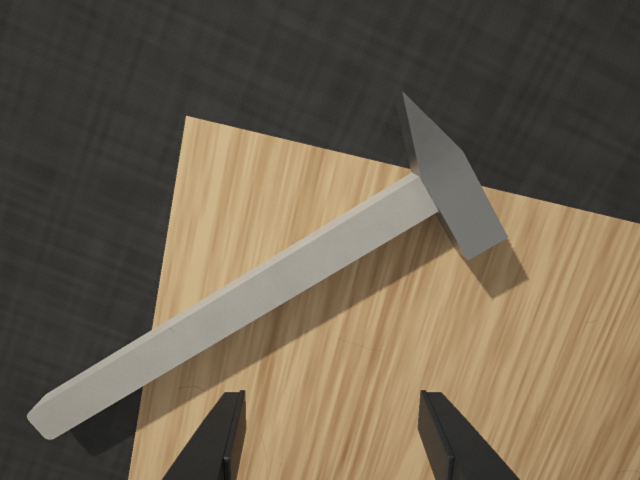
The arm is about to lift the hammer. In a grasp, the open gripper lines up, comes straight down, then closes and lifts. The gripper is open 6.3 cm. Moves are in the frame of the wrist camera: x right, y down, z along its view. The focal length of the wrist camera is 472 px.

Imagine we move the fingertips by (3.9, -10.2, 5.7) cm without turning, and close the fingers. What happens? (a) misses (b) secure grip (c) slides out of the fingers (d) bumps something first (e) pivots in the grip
b

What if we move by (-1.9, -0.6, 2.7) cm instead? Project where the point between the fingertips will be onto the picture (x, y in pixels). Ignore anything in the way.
(286, 371)

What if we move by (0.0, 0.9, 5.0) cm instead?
(329, 390)

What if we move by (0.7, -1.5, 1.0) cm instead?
(350, 361)

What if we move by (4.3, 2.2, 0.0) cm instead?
(450, 469)

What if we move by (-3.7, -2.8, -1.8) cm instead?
(221, 342)

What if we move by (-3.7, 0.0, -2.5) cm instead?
(217, 438)

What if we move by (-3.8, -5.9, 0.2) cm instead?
(229, 248)
